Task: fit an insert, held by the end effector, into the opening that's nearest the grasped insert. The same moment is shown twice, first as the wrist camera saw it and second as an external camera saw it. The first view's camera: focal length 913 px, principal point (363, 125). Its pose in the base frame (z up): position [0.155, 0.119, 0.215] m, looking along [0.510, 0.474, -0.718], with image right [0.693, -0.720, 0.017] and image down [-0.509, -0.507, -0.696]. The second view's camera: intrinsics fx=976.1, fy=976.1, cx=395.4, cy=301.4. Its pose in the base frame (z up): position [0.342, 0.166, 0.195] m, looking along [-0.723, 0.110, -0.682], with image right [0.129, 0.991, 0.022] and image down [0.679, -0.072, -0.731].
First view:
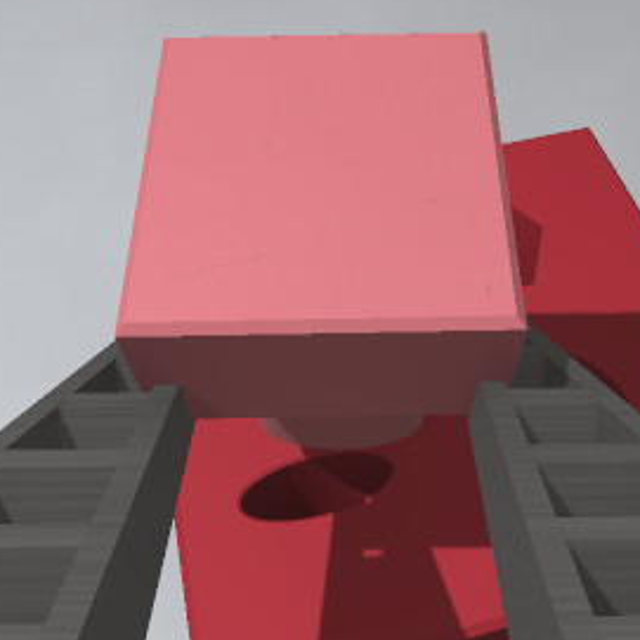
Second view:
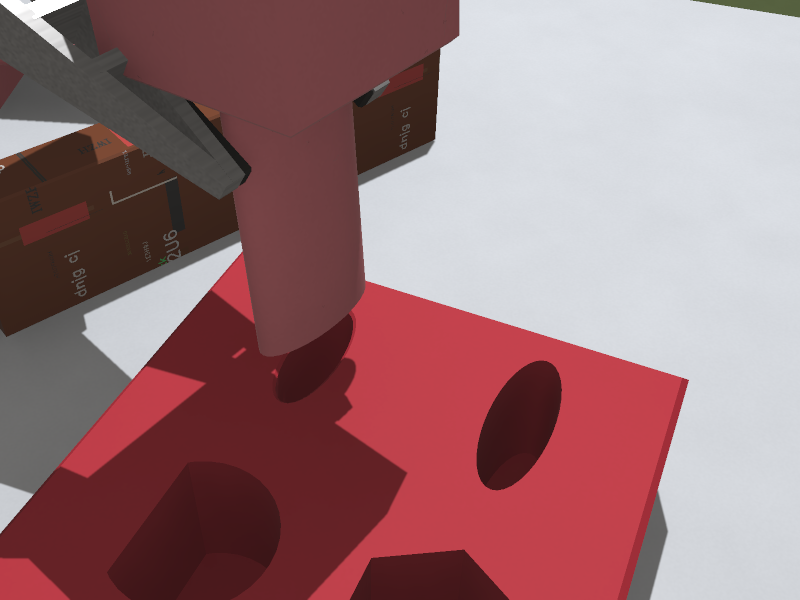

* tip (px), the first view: (341, 418)
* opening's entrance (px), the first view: (317, 484)
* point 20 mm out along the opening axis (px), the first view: (314, 434)
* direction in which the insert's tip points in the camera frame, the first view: [0.01, 0.62, 0.78]
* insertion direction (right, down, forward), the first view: [-0.02, 0.70, 0.72]
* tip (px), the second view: (314, 314)
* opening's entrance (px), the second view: (315, 352)
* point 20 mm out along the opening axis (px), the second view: (312, 280)
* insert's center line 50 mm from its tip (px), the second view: (285, 71)
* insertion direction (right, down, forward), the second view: [-0.02, 0.73, 0.68]
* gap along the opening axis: 0.0169 m
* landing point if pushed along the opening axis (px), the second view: (317, 375)
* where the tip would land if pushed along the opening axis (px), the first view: (341, 460)

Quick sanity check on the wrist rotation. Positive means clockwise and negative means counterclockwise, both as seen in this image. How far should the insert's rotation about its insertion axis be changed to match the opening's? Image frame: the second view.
-14°

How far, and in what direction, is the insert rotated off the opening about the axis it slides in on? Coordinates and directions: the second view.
14 degrees clockwise

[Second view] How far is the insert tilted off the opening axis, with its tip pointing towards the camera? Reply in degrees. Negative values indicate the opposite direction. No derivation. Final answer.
5

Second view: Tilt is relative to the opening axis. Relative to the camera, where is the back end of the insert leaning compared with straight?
Away from the camera

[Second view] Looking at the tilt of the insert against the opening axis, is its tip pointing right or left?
right

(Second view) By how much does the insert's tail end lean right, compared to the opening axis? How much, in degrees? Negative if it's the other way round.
-3

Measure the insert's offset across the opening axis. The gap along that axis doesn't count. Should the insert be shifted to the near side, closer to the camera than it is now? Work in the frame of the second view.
No

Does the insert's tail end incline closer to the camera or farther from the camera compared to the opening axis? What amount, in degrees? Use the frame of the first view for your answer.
closer, 6°

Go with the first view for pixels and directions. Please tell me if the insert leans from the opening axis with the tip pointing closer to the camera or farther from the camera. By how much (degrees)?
farther, 6°
